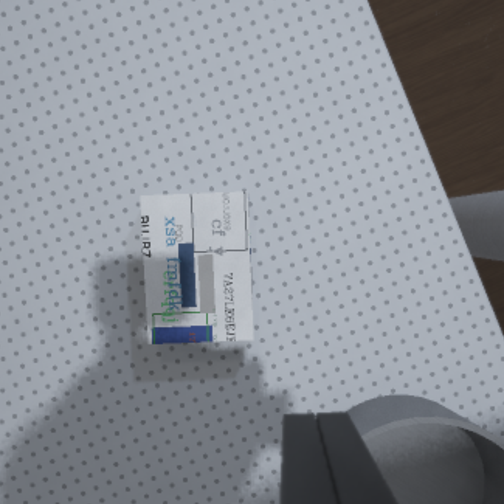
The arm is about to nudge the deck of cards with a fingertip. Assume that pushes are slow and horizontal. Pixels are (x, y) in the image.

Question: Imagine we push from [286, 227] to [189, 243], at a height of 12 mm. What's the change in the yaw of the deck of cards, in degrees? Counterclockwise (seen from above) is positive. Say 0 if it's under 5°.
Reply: 24
